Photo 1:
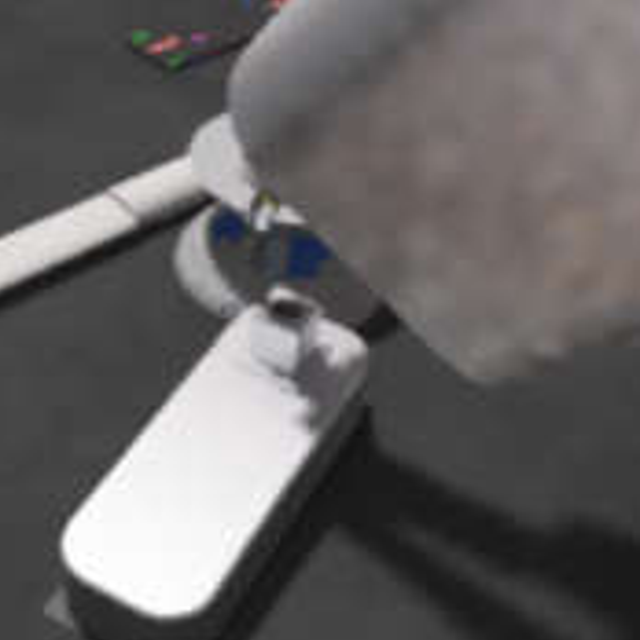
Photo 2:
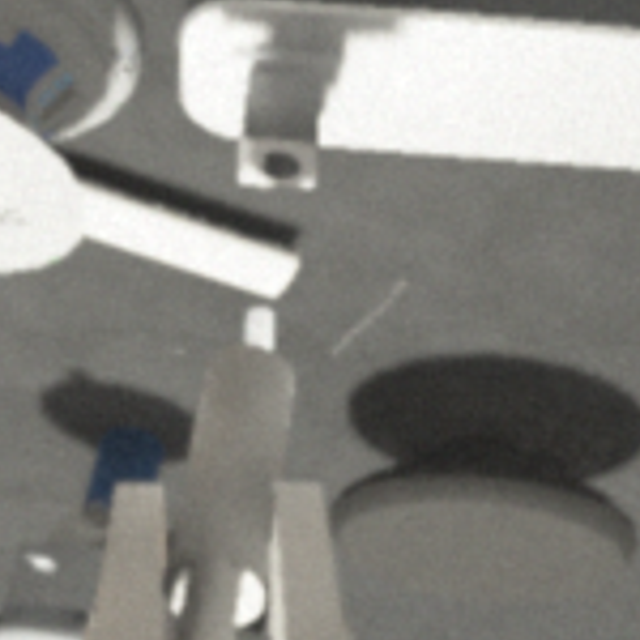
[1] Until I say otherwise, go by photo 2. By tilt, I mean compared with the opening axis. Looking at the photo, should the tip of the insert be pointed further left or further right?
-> It should be pointed further left.
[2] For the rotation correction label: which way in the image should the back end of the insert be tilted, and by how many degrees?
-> Right, 3°
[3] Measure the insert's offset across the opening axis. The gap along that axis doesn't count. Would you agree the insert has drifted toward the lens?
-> No
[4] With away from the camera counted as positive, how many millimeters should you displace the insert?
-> -7 mm
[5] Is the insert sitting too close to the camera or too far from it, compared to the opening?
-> Too far
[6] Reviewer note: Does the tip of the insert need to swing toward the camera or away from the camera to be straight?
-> The tip needs to swing 15° toward the camera.
